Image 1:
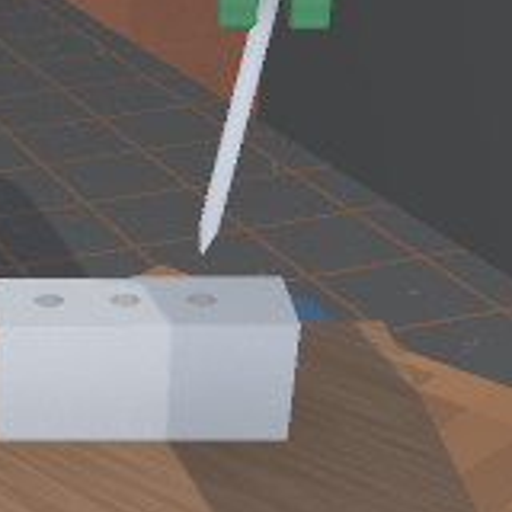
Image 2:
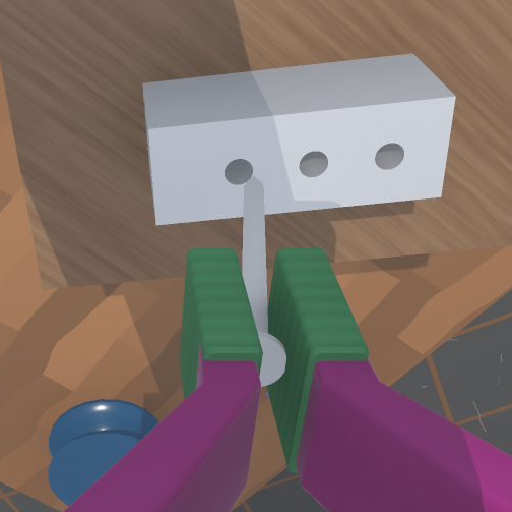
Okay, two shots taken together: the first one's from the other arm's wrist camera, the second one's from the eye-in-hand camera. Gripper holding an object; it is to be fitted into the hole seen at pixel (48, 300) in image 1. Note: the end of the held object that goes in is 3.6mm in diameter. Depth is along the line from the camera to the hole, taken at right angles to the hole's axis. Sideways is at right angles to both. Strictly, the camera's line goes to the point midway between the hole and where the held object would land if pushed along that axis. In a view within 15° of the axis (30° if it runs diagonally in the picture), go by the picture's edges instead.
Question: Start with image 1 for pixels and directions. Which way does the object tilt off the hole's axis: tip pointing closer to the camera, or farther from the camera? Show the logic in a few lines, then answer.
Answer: If it were straight, the object would be seen about 66° from end-on
It's seen about 63° from end-on
Its rear end leans 66 - 63 = 3° closer to the camera, so its tip points farther from the camera
Final answer: Farther
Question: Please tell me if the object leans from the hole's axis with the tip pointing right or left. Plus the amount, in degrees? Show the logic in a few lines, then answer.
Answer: Tip at (202, 253)
30 mm back along its center line: (240, 105)
If it were straight, that would be at (213, 99)
The difference has a component of 26.9 px right
At about 5.67 px/mm, that's 26.9 / 5.67 = 4.7 mm
Its rear end leans asin(4.7 / 30) = 9° that way, so its tip points left
Final answer: Left, 9°
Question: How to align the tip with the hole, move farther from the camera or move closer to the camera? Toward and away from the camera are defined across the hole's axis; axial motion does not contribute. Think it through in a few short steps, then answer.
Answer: Image 1: tip at (202, 253), hole at (48, 300)
Image 2: tip at (253, 177), hole at (389, 156)
Let g be the gap along the axis, d the offset away from image 1's camera, and s the offset to the right in image 1
s ≈ 29.2 mm
In image 1 it looks 9.2 mm out along the axis: 0.9 g + 0.44 d - 0.02 s = 9.2
In image 2 it looks -21.4 mm across the axis (right is positive): -0.63 d - 0.78 s = -21.4
Solving: g = 11.9 mm, d = -2.2 mm
Final answer: Farther
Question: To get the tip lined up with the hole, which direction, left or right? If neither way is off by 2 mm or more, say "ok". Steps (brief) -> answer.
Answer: Tip at (202, 253), hole at (48, 300)
Gap along the axis ≈ 12.0 mm
Pushed straight in, it lands at (197, 309)
Its miss has a component of 149.3 px right
Scale that way ≈ 5.12 px/mm
Offset = 149.3 / 5.12 = 29.2 mm
Final answer: Left
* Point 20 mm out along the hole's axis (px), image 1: (50, 206)
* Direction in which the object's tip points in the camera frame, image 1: [-0.12, 0.80, 0.59]
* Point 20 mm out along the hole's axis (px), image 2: (422, 203)
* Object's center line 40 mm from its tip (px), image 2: (254, 283)
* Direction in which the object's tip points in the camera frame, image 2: [0.16, -0.52, 0.84]
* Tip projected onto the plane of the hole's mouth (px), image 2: (244, 150)
